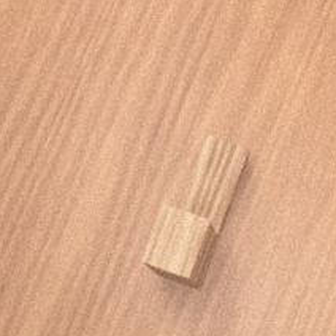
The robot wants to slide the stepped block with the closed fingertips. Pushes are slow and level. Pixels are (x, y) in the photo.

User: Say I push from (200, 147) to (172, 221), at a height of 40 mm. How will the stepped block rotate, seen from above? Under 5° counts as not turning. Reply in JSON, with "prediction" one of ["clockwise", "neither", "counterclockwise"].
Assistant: {"prediction": "counterclockwise"}

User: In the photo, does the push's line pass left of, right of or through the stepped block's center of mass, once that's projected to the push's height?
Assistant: Left of it
